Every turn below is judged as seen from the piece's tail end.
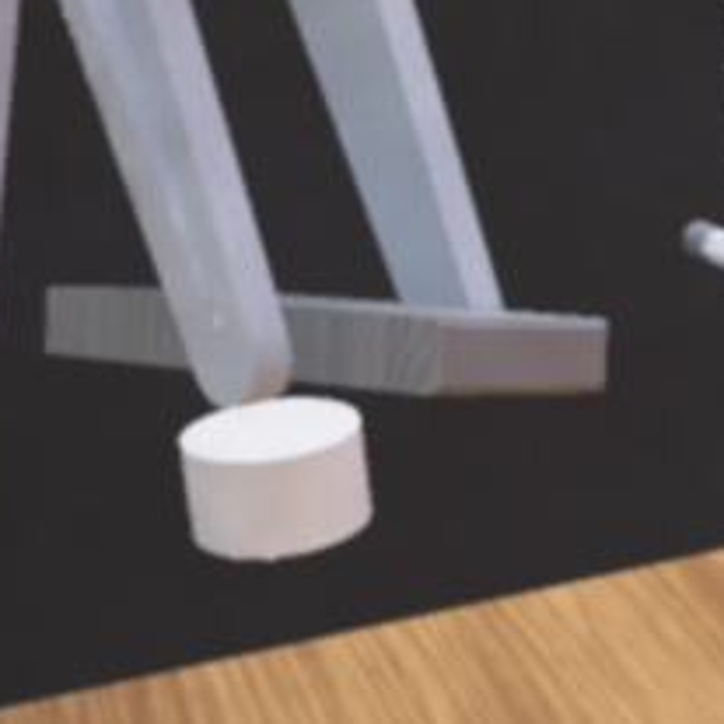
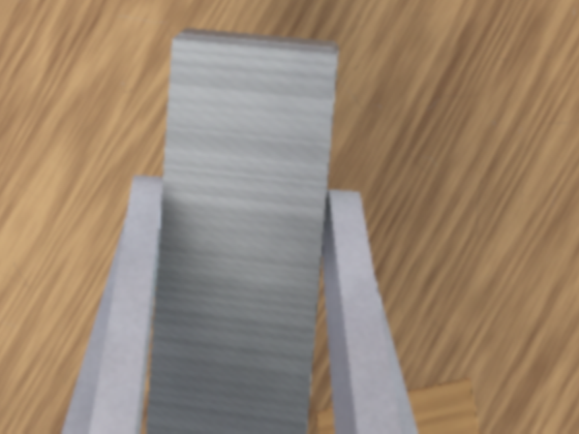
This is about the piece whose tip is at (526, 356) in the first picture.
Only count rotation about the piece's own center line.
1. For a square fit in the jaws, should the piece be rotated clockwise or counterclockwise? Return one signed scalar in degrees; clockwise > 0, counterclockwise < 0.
8
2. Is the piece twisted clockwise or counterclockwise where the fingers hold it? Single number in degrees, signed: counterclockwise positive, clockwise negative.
8
